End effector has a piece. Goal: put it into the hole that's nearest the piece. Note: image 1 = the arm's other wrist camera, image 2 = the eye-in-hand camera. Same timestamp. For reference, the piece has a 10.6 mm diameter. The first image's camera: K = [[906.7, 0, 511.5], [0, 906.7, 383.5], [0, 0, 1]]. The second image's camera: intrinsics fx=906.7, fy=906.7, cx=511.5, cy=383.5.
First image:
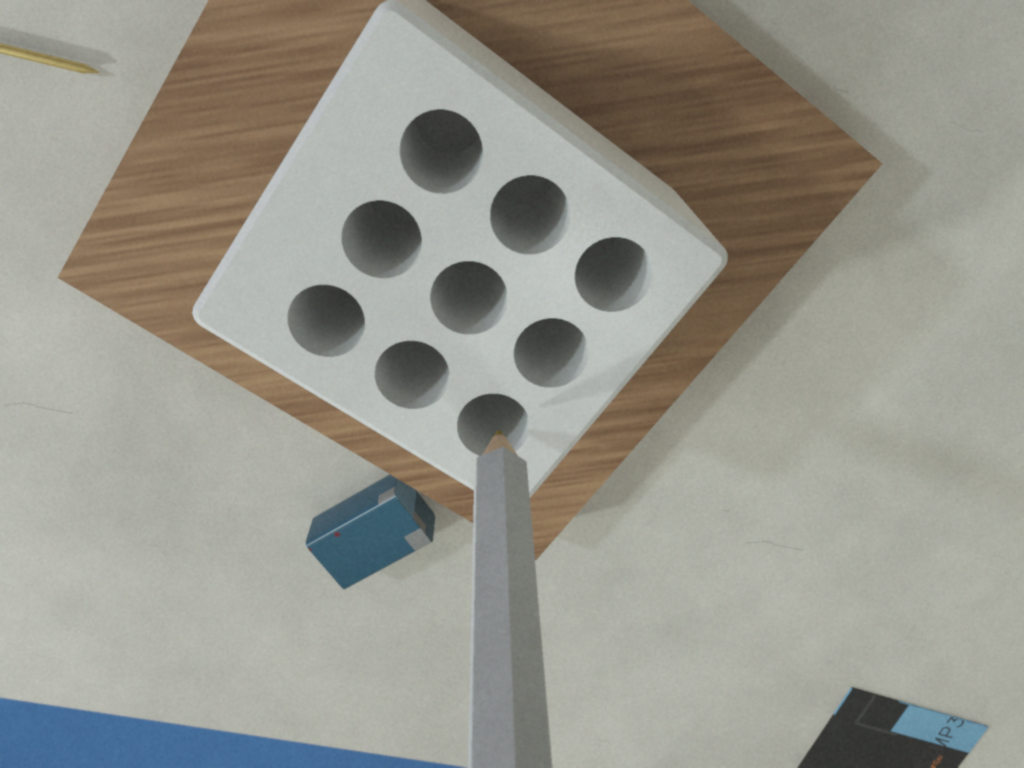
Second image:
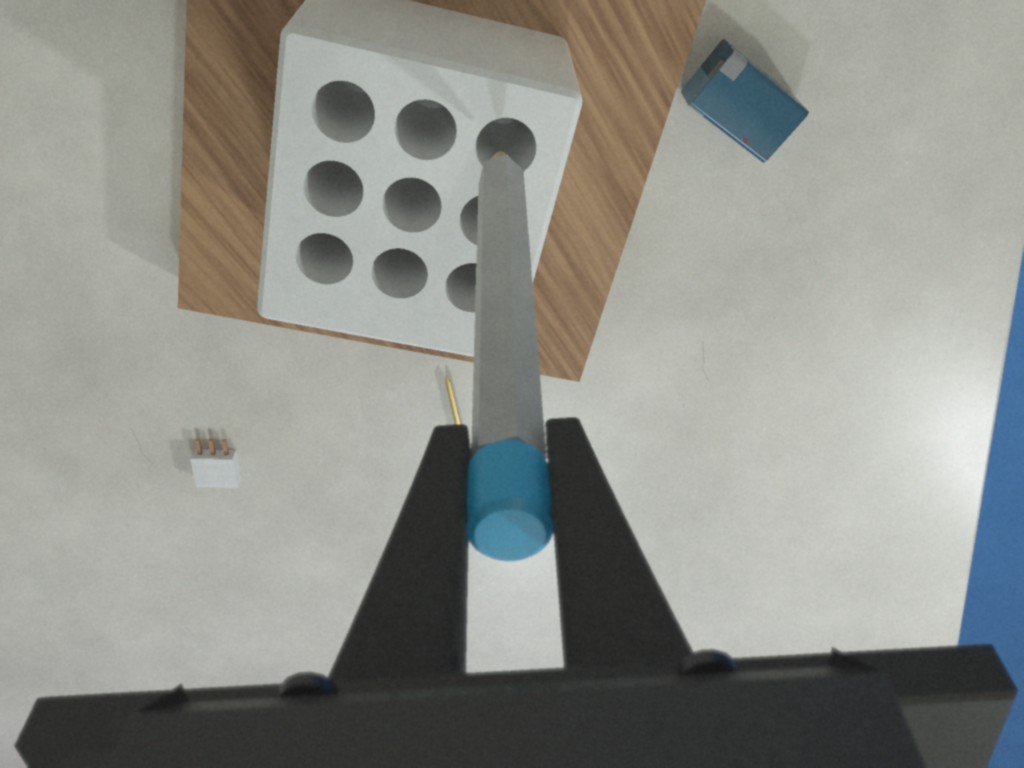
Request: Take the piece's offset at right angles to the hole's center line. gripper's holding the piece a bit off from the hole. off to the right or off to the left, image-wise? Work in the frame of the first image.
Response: to the right
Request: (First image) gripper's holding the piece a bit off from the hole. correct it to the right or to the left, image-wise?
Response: to the left
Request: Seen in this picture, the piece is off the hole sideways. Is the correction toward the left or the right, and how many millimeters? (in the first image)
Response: Toward the left, 1 mm
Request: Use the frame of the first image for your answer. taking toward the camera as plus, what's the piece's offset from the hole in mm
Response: +1 mm
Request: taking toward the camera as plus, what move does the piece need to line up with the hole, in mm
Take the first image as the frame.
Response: -1 mm
